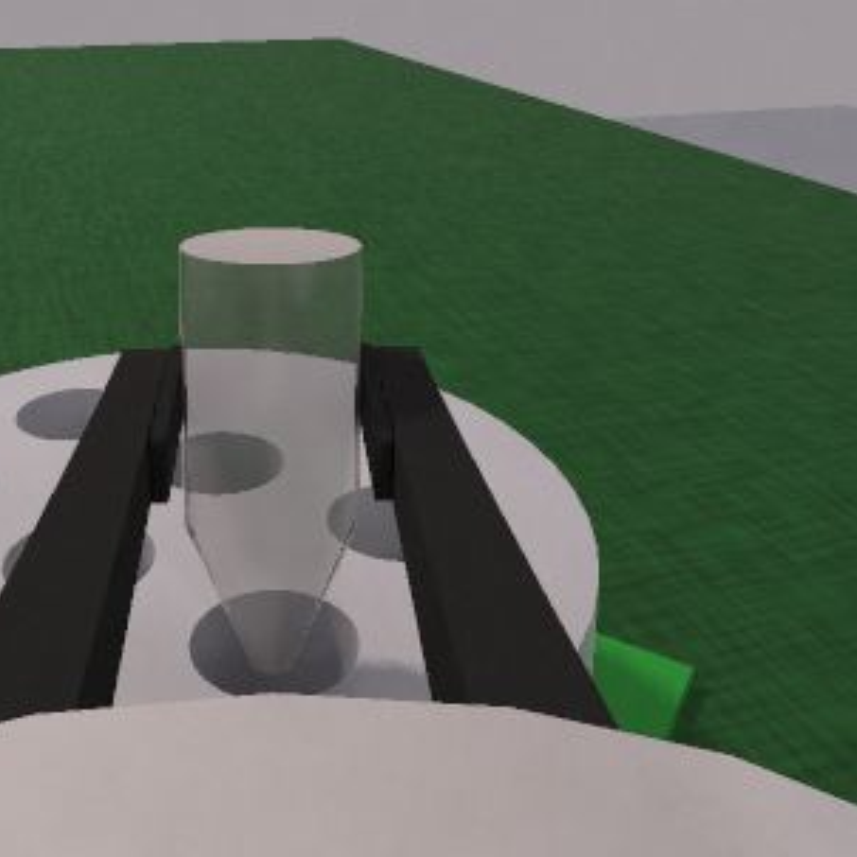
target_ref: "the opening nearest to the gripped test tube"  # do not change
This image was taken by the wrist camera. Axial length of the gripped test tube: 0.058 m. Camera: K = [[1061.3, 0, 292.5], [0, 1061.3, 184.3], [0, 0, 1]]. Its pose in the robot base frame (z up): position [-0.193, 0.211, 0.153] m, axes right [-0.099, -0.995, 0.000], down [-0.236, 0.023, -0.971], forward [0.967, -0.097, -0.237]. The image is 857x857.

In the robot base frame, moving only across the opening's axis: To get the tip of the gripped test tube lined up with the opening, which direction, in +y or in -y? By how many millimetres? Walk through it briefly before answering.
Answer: Move right ≈ 0.3 mm, along [-0.08, -1.00, 0.00]
Move away from the camera ≈ 6.9 mm, along [1.00, -0.08, 0.00]
y: 0.3 × -1.0 + 6.9 × -0.08 = -0.9 mm
Answer: -y, 0.9 mm

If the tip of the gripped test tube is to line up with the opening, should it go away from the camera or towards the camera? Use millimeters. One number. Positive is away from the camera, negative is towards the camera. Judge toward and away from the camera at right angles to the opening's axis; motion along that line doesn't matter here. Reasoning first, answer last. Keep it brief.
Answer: Tip at [272, 661], opening at [274, 641]
Gap along the axis ≈ 2.1 mm
Pushed straight in, it lands at [272, 674]
Its miss has a component of 33.0 px towards the camera
Scale that way ≈ 4.81 px/mm
Offset = 33.0 / 4.81 = 6.9 mm
Answer: 6.9

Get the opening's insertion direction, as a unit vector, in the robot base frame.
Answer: [0.00, 0.00, -1.00]

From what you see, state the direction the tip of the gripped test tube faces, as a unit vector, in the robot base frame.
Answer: [-0.10, 0.01, -1.00]

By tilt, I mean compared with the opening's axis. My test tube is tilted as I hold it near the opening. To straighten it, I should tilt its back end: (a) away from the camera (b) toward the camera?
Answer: b

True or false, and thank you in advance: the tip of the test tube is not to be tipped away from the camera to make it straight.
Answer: False

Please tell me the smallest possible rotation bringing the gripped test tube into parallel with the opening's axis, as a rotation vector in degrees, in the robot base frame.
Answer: [0, -6, 0]

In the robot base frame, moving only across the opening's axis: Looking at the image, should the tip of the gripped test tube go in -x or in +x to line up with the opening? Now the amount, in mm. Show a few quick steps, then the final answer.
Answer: Move right ≈ 0.3 mm, along [-0.08, -1.00, 0.00]
Move away from the camera ≈ 6.9 mm, along [1.00, -0.08, 0.00]
x: 0.3 × -0.08 + 6.9 × 1.0 = 6.9 mm
Answer: +x, 6.9 mm
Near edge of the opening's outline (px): [274, 702]
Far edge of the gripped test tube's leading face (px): [272, 648]
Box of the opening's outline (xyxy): [189, 589, 359, 701]
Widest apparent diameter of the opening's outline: 170 px
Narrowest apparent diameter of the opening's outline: 112 px
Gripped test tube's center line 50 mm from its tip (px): [270, 302]
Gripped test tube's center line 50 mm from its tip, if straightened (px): [270, 314]
